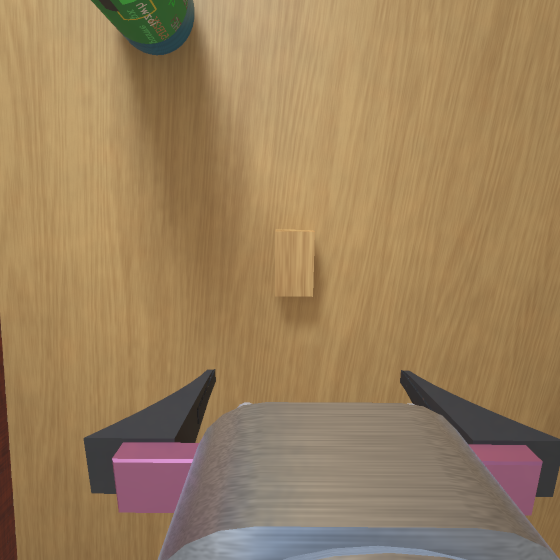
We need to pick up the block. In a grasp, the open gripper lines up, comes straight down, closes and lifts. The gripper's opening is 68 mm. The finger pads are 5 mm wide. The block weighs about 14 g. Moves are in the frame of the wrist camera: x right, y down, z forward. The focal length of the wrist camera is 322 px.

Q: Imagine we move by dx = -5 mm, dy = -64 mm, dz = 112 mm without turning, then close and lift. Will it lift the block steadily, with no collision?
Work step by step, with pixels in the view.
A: Open fingertips: (240, 239) and (335, 239)
Their height above the table: 8 mm
Way in: clear.
The fingers overlap it by 11 mm from their tips.
Width at the pads: 26 mm
Once gripped, the pads press on it head-on.
Weight: about 14 g
Center of mass: (293, 262), 16 mm horizontally from the middle of where it's gripped
The pads can hold that.
Answer: Yes
